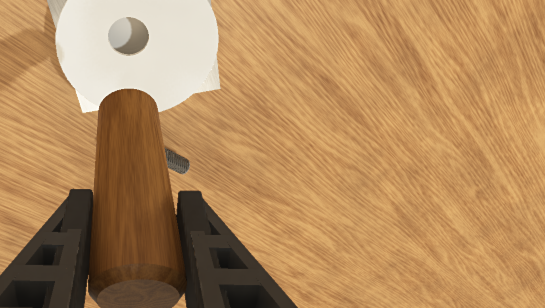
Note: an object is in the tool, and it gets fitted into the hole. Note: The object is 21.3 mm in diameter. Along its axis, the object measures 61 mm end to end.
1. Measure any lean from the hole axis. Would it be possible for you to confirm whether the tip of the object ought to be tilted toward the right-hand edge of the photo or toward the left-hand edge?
It ought to be tilted toward the right-hand edge.

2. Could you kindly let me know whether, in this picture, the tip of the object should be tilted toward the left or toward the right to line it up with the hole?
The tip should be tilted toward the right.

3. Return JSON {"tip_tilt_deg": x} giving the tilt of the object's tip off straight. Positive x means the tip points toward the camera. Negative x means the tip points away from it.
{"tip_tilt_deg": 8}

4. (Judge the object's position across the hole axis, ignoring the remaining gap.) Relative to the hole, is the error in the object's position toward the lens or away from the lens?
Away from the lens

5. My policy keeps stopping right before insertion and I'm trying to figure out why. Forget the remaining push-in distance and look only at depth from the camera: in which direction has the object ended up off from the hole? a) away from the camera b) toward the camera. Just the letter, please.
a
